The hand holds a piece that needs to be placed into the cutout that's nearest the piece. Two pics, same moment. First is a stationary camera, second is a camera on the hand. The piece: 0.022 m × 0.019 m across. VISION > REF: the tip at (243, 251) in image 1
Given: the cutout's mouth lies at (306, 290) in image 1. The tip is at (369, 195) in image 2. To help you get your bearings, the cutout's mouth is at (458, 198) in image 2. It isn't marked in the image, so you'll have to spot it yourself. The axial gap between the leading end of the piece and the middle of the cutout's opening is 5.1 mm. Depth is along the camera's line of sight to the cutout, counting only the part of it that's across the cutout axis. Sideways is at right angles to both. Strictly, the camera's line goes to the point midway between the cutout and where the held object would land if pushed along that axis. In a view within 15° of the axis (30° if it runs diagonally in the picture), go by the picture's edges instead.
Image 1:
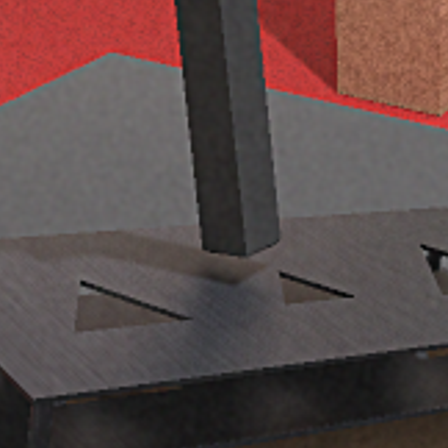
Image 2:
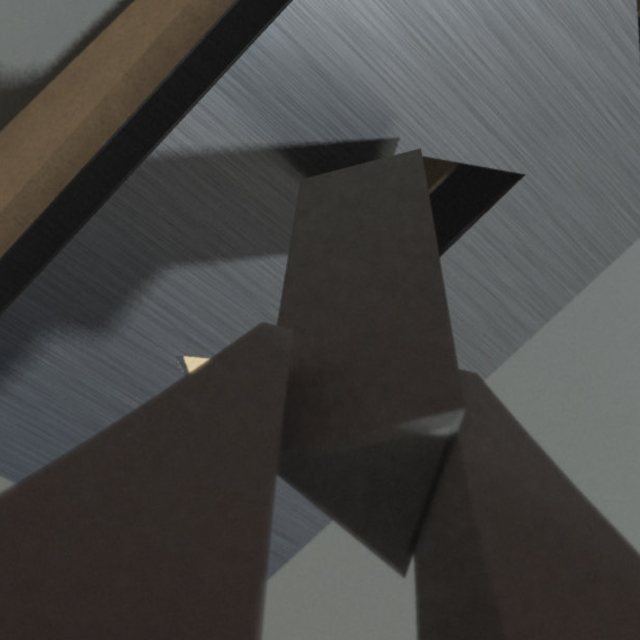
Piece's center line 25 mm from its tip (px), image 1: (234, 159)
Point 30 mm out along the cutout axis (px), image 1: (326, 184)
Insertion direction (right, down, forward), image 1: [-0.14, 0.91, 0.39]
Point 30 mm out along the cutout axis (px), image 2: (521, 274)
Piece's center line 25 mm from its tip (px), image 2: (370, 245)
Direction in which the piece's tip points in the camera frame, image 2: [0.00, -0.45, 0.89]
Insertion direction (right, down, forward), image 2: [-0.28, -0.55, 0.79]
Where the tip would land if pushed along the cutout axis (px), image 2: (361, 183)
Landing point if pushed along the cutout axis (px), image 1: (240, 269)
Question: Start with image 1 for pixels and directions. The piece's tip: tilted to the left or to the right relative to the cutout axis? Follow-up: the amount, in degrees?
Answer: 15° right
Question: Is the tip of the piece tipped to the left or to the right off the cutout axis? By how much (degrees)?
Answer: 15° right
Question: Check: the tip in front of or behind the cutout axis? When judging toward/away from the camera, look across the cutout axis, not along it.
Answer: Behind
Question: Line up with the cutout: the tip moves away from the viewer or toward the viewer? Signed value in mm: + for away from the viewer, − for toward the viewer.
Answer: -7.4
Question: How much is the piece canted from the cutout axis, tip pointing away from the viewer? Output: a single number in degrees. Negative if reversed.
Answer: -10
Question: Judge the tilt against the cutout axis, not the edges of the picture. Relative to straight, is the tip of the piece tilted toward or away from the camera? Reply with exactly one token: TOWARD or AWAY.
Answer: TOWARD
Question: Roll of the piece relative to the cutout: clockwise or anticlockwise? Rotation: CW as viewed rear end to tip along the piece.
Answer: Anticlockwise
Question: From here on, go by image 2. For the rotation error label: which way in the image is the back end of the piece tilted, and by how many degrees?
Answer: Left, 9°
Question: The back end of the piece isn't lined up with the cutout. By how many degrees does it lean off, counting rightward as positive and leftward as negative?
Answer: -9°
